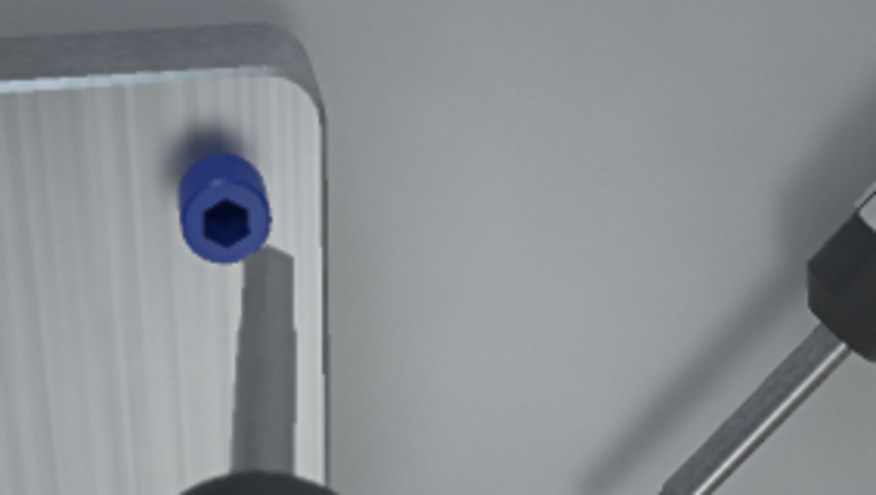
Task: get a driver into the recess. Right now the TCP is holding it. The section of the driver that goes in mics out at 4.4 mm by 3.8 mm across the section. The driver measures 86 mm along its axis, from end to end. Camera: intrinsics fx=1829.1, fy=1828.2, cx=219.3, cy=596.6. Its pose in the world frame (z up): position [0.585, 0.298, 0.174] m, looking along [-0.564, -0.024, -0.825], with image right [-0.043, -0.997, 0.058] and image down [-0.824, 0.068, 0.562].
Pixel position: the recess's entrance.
(226, 223)
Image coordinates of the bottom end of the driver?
(269, 267)
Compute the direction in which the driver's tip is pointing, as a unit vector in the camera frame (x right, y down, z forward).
[0.04, -0.65, 0.76]
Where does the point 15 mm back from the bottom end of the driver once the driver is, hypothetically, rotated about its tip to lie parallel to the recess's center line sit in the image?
(286, 354)
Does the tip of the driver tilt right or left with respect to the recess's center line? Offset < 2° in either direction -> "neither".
Right
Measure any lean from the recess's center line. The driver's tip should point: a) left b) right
a
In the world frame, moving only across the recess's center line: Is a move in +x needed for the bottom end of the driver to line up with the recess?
No
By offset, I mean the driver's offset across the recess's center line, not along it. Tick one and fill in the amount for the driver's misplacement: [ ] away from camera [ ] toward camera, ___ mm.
Toward camera, 4.8 mm
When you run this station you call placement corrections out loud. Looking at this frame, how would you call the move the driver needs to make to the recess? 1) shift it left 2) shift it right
1
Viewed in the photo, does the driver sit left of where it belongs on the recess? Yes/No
No
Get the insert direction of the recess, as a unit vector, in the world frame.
[0.00, 0.00, -1.00]
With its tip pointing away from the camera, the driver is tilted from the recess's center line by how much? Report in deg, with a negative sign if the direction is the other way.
-5
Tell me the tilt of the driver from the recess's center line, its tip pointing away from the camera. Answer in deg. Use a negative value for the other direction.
-5
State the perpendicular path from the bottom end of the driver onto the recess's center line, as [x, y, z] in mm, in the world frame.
[-5.1, 2.3, 0.0]
